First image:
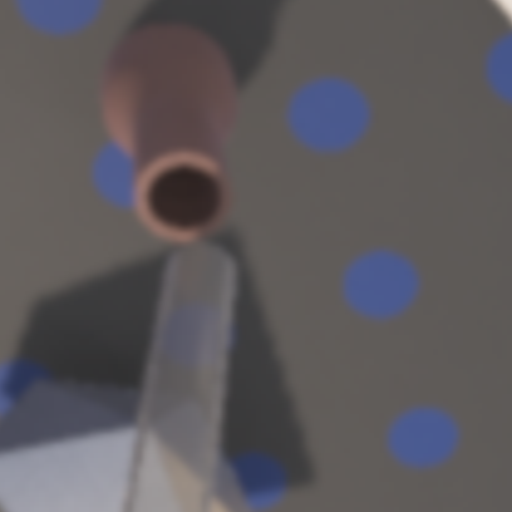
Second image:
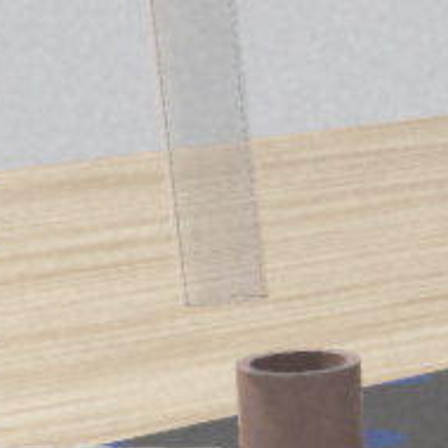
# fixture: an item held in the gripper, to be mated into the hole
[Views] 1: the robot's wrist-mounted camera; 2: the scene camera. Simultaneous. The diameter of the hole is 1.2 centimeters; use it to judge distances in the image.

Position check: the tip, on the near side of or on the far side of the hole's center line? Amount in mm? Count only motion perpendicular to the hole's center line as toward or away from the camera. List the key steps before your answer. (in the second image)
The second image: tip at [225, 300], hole at [297, 361]
The first image: tip at [201, 271], hole at [184, 197]
Let g be the gap along the axis, d the offset away from the second image's camera, and s the offset to the right in the second image
s ≈ -8.3 mm
In the second image it looks 7.7 mm out along the axis: 0.98 g + 0.21 d = 7.7
In the first image it looks 1.0 mm across the axis (right is positive): -0.91 d + 0.42 s = 1.0
Solving: g = 8.9 mm, d = -4.9 mm
=> 4.9 mm to the near side
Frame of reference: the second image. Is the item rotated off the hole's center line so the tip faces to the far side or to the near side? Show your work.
If it were straight, the item would be seen about 79° from end-on
It's seen about 85° from end-on
Its back end leans 85 - 79 = 6° to the far side, so its tip points to the near side
=> near side
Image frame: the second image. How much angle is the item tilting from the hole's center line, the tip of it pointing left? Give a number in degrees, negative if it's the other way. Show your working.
Tip at [225, 300]
30 mm back along its center line: [195, 46]
If it were straight, that would be at [208, 46]
The difference has a component of 13.4 px left
At about 8.58 px/mm, that's 13.4 / 8.58 = 1.6 mm
Its back end leans asin(1.6 / 30) = 3° that way, so its tip points right
=> -3
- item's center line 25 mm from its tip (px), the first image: [190, 343]
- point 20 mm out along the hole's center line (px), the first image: [191, 244]
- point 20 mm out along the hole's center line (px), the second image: [288, 198]
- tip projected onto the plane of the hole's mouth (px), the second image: [229, 374]
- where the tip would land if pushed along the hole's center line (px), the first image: [197, 249]
